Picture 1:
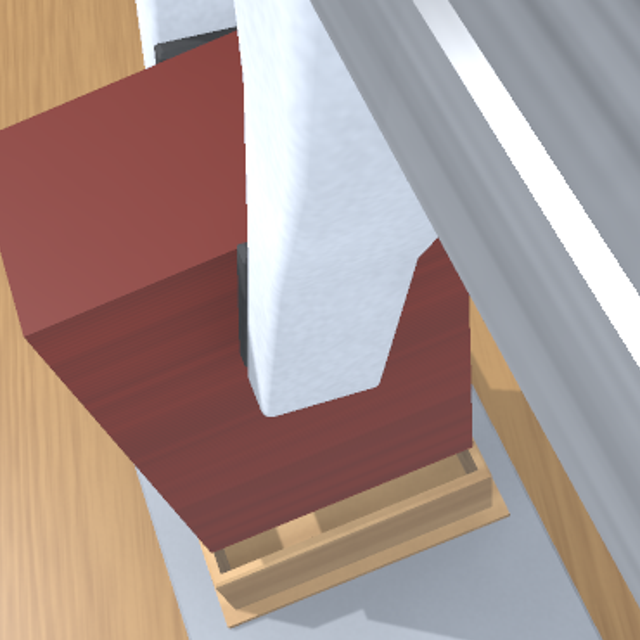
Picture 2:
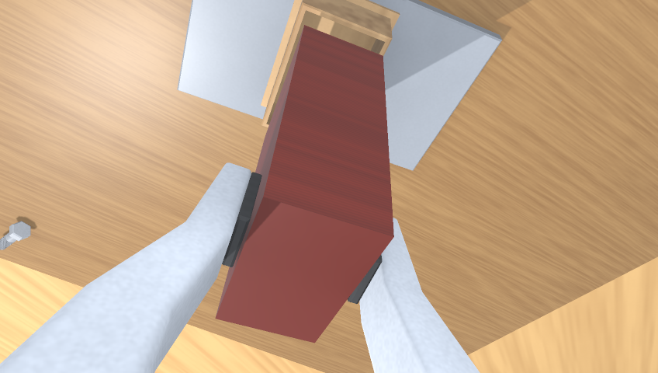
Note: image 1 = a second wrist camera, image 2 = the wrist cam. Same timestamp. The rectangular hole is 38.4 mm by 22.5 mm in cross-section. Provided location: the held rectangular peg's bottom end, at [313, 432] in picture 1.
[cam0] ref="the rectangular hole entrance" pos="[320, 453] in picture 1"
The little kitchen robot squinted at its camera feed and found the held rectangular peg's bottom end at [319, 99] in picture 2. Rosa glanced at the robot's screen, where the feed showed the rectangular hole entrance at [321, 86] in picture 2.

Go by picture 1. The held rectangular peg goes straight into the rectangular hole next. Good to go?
Yes. It's lined up and straight, so guide it straight in.
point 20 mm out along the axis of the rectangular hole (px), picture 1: [297, 394]
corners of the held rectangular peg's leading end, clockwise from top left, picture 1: [165, 418], [409, 318], [472, 447], [211, 553]
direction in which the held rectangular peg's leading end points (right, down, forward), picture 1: [0.19, 0.40, 0.90]
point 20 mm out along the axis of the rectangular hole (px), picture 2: [315, 126]
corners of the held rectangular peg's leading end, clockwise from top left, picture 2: [304, 24], [383, 55], [331, 159], [264, 137]
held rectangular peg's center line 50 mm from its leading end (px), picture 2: [299, 237]
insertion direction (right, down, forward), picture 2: [0.06, -0.68, 0.73]
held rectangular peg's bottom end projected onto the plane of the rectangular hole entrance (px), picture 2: [321, 85]
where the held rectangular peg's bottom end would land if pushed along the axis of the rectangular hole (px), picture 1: [321, 452]
